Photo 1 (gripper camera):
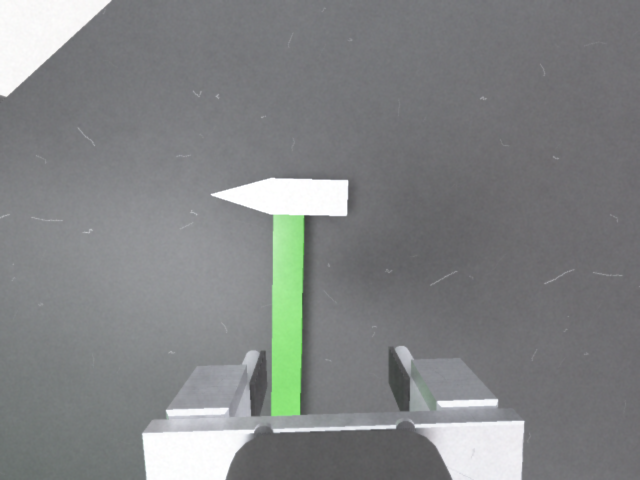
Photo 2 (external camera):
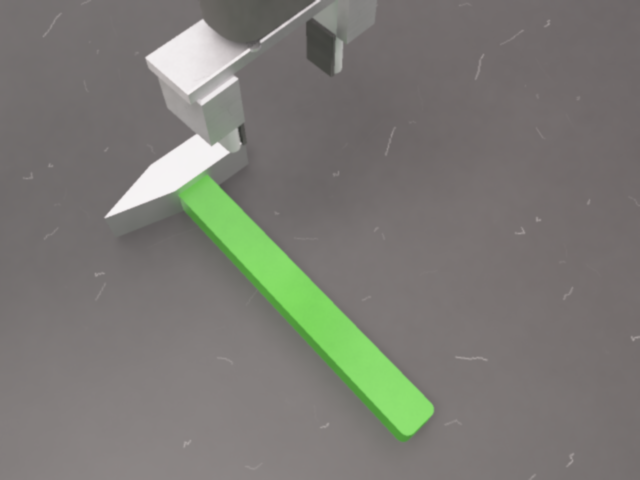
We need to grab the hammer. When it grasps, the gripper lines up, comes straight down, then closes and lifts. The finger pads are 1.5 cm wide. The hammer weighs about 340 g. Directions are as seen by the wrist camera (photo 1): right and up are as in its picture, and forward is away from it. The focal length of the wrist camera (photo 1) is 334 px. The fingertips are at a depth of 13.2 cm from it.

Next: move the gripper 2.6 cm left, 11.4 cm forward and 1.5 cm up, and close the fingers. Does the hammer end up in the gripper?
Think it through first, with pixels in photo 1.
Open fingertips: (255, 287) and (321, 286)
Their height above the table: 0.7 cm
Way in: clear.
The fingers overlap it by 1.0 cm from their tips.
Width at the pads: 2.1 cm
Once gripped, the pads press on it head-on.
Weight: about 340 g
Center of mass: (293, 214), 5.4 cm horizontally from the middle of where it's gripped
The pads can hold that.
Answer: Yes.
